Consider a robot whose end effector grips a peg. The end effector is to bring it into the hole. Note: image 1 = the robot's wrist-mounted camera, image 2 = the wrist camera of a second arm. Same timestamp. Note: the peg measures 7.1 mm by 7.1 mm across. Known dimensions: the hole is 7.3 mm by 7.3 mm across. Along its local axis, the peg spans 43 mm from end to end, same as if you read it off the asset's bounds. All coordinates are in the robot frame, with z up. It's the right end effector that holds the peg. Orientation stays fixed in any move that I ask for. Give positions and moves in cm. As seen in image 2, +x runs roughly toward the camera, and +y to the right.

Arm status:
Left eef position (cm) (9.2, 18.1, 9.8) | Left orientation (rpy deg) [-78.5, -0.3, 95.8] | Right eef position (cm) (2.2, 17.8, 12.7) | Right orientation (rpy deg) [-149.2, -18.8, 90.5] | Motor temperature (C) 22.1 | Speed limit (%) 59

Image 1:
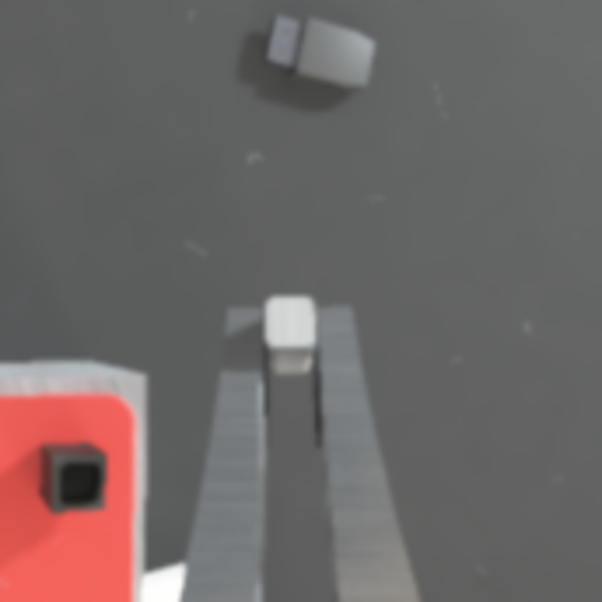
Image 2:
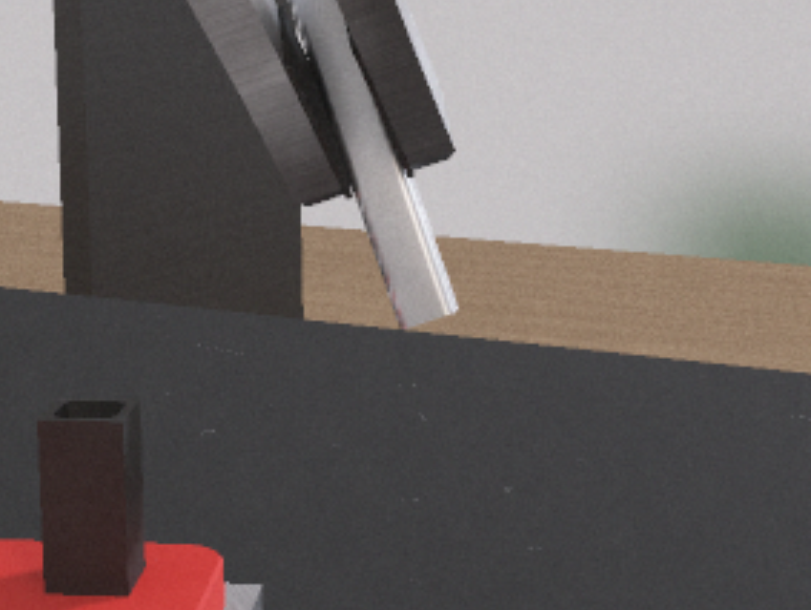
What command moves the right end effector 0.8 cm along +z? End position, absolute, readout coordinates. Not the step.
(2.2, 17.8, 13.5)
